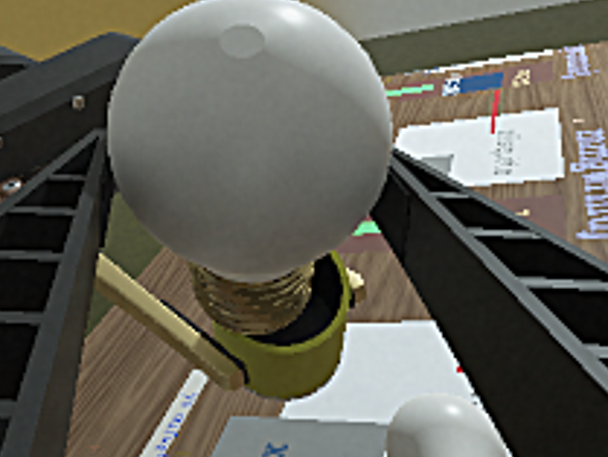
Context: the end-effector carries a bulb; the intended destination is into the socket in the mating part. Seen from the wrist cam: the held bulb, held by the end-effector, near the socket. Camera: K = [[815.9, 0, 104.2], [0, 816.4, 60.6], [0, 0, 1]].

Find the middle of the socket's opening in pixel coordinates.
(277, 283)
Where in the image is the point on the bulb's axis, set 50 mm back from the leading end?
(246, 148)
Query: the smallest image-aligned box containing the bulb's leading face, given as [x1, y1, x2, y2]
[196, 230, 307, 332]
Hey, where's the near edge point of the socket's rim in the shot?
(280, 346)
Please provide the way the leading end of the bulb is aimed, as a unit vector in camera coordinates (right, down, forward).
[0.15, 0.64, 0.75]
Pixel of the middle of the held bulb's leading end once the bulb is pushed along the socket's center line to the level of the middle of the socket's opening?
(251, 284)
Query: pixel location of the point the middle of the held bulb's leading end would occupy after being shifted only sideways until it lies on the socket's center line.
(277, 278)
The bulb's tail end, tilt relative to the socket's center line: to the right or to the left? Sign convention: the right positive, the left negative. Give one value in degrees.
1
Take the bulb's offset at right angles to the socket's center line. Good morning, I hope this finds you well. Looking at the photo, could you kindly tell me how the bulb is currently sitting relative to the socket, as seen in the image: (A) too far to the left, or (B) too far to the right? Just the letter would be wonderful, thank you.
A
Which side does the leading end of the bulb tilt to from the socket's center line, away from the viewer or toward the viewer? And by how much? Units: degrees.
0 degrees
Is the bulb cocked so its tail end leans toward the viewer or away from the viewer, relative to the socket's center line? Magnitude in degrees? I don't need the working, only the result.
0 degrees
